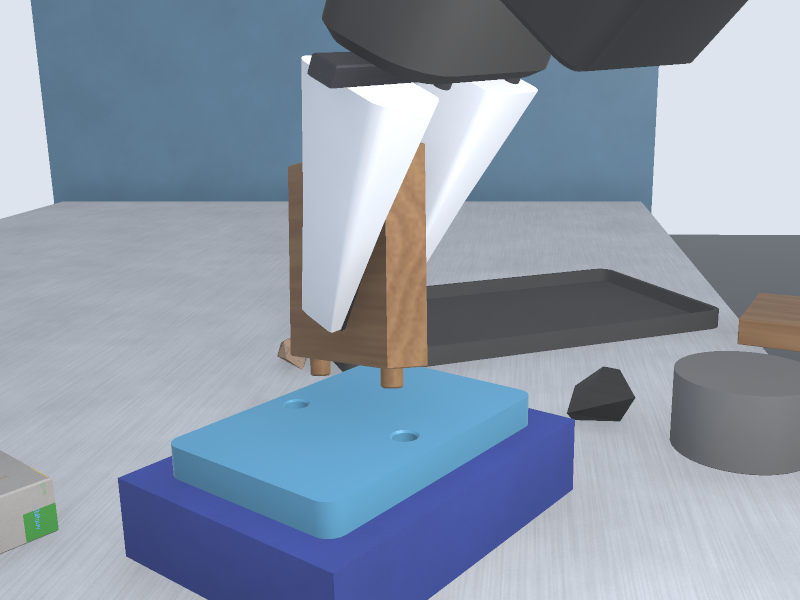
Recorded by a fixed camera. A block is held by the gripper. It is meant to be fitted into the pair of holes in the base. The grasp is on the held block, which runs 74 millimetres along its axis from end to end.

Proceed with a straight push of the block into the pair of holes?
Not yet. Swing the block's rear end 13 deg closer to the camera, pivoting on its bottom. Turn it 19 deg counterclockwise, as seen from its rear end. Move the block 0.0024 m left and 0.0044 m closer to the camera. Then guide it straight in.
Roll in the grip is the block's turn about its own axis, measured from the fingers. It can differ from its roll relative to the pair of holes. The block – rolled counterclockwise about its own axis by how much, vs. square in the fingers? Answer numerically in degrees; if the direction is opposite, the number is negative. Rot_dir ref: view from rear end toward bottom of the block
-18
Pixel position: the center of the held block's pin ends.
[353, 381]
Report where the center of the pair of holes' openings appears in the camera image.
[347, 419]
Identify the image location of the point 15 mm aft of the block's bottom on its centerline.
[353, 335]
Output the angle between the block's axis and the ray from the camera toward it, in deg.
84
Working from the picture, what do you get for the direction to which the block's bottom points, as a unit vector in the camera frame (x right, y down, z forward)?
[0.01, 1.00, 0.02]
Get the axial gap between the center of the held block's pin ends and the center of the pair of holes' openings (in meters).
0.0115
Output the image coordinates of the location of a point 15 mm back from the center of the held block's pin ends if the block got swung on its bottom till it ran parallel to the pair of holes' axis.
[352, 337]
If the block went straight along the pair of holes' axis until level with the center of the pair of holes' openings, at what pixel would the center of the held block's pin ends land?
[354, 413]
